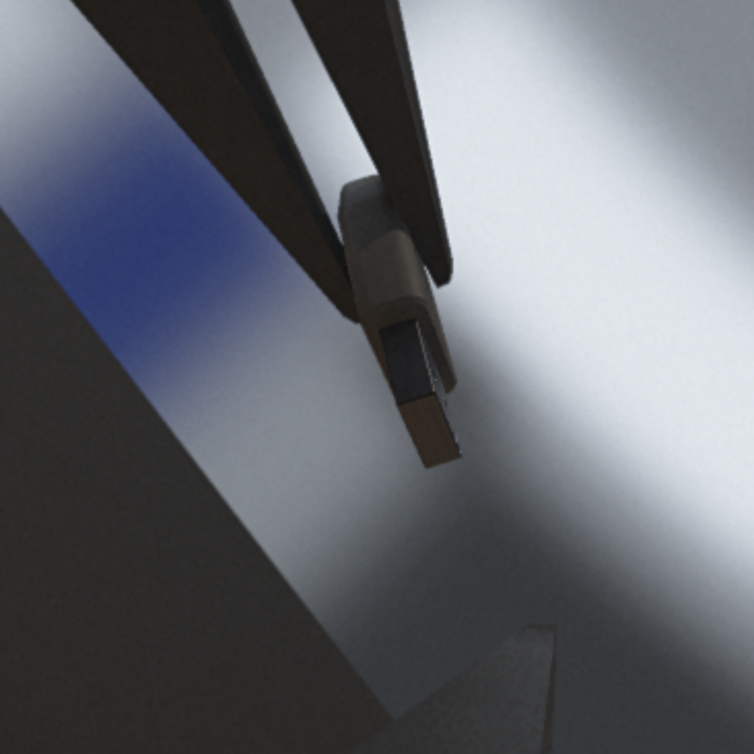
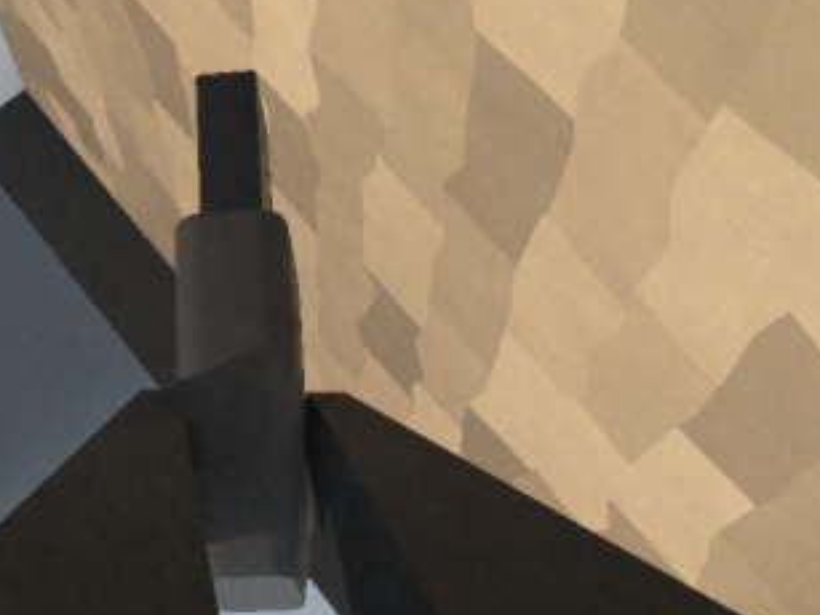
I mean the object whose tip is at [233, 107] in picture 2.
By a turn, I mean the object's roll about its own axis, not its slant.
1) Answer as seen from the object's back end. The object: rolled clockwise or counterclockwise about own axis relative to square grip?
counterclockwise
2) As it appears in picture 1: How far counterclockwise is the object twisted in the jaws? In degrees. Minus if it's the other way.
-10
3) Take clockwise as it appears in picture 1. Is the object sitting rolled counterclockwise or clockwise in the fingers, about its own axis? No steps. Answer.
clockwise
